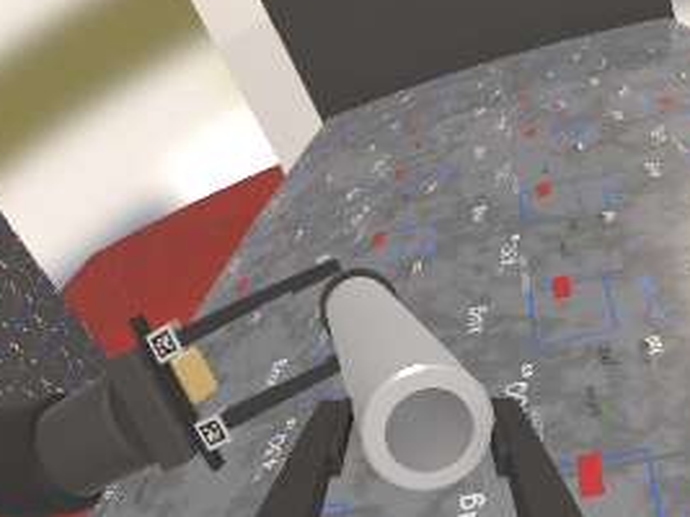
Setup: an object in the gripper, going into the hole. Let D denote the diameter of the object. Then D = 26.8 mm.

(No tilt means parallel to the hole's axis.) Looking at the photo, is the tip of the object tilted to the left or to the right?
To the left.

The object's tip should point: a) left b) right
b

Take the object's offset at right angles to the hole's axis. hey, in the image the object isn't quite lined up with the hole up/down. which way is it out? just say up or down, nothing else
up

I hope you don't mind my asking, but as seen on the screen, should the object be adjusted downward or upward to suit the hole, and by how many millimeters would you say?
Downward, 3 mm

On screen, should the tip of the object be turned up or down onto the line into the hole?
down

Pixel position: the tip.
[359, 309]

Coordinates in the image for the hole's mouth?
[359, 308]

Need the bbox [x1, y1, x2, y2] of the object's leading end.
[326, 277, 392, 342]

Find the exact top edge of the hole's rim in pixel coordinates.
[358, 274]

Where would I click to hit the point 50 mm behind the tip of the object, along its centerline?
[375, 337]

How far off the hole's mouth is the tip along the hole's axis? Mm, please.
Hard to tell from nearly end-on: probably 15 to 43 mm. A side view would settle it.

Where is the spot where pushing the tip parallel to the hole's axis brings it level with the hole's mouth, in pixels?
[360, 302]
